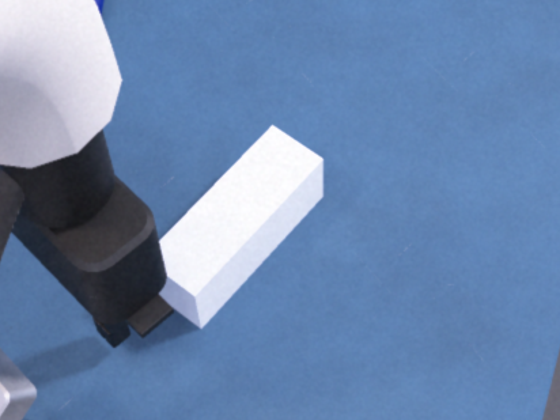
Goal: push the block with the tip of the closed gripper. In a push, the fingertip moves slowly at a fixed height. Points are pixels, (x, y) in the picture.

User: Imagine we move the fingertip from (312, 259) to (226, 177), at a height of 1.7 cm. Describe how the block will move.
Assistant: It slides, and turns counterclockwise by about 45° (seen from above).
